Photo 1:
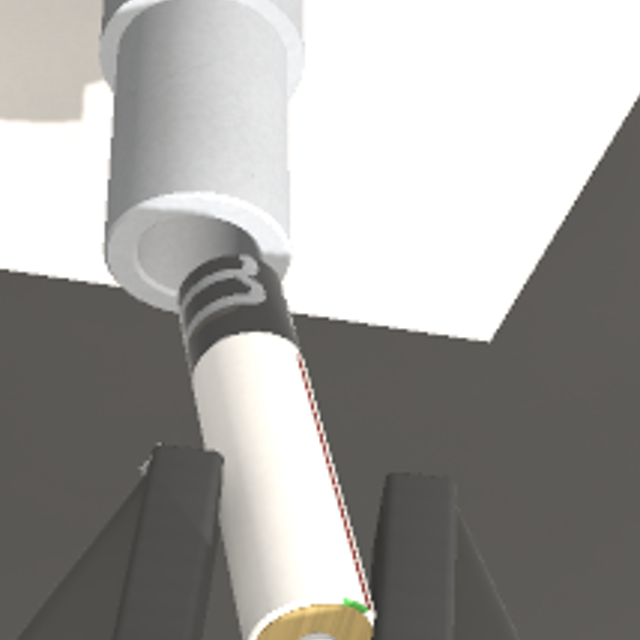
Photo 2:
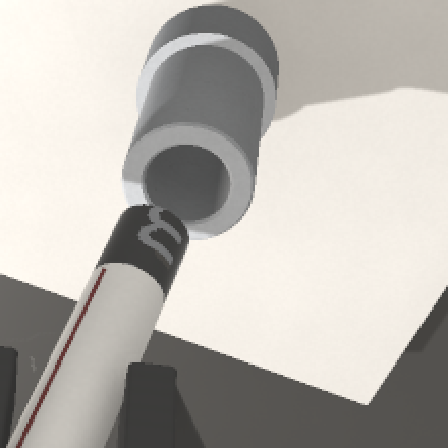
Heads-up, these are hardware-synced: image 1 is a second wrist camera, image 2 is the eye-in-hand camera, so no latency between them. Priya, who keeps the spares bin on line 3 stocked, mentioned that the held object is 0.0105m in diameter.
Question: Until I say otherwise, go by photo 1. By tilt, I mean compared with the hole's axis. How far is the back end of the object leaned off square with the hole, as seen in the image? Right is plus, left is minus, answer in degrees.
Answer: 9°
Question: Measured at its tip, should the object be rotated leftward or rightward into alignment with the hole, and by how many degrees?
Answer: Rightward, 9°
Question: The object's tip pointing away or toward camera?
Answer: away
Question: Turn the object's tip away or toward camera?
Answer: toward
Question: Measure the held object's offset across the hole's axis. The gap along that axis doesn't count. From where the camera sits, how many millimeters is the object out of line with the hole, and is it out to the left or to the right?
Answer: 3.3 mm, to the right
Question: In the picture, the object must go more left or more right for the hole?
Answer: More left
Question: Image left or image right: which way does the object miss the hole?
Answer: Image right
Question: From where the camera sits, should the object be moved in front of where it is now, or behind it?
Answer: behind
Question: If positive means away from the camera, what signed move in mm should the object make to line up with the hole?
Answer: +3.8 mm
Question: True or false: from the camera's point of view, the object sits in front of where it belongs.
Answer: True
